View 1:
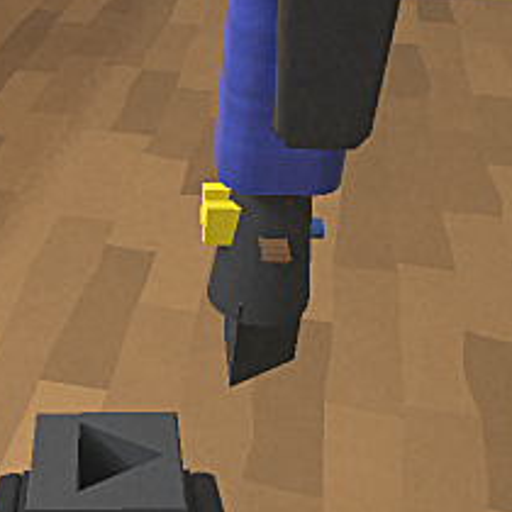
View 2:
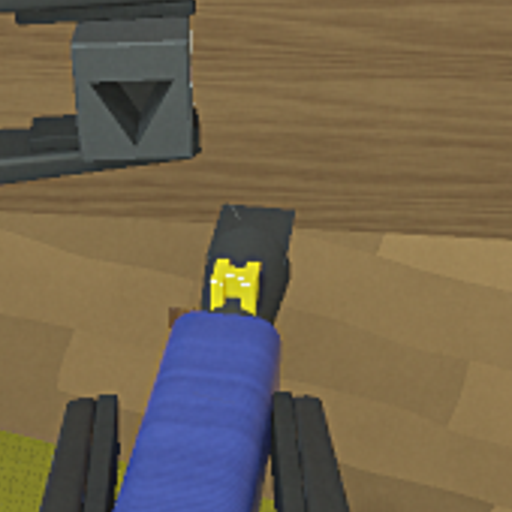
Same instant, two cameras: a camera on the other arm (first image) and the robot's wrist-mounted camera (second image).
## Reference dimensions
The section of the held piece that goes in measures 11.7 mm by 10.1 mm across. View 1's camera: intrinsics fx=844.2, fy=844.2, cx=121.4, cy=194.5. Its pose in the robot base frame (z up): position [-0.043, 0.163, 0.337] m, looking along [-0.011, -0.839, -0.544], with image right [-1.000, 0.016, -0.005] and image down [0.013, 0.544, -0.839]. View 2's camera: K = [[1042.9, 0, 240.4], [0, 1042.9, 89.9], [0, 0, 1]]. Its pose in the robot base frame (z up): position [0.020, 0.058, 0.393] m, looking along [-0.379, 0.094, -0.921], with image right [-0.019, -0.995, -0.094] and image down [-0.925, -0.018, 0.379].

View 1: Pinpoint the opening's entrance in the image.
(106, 455)
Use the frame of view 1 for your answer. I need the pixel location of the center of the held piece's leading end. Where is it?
(248, 359)
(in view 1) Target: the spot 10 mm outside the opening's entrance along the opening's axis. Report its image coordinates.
(106, 393)
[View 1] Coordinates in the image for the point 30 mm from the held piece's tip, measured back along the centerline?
(270, 197)
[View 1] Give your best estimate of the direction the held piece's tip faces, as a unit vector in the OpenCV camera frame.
[-0.01, 0.81, 0.58]
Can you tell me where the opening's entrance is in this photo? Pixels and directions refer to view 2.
(133, 103)
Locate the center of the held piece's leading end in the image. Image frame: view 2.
(258, 224)
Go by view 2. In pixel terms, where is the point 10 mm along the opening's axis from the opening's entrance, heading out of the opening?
(129, 131)
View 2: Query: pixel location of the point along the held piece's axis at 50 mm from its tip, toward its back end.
(206, 441)
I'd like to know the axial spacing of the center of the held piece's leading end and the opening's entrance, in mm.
1.1 mm
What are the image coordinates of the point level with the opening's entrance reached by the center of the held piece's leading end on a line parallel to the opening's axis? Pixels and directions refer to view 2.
(258, 220)
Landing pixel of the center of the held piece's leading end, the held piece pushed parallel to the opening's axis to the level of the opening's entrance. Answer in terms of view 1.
(248, 365)
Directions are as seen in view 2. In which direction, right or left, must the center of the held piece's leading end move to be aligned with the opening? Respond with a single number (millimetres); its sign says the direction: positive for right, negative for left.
-19.6
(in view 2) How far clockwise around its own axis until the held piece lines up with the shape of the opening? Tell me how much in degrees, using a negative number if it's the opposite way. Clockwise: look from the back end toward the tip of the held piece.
-2.2
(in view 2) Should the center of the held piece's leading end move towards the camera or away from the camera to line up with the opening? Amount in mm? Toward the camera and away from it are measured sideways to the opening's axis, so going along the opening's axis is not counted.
Towards, 20.7 mm
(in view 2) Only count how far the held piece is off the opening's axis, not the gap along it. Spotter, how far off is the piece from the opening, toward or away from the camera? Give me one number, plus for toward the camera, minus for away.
-20.7 mm
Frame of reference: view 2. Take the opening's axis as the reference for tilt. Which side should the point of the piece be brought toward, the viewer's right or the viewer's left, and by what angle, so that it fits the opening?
The viewer's left, 10.2°
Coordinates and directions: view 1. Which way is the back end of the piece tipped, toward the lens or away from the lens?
Toward the lens
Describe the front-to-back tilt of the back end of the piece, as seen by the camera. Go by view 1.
Leaning toward the camera
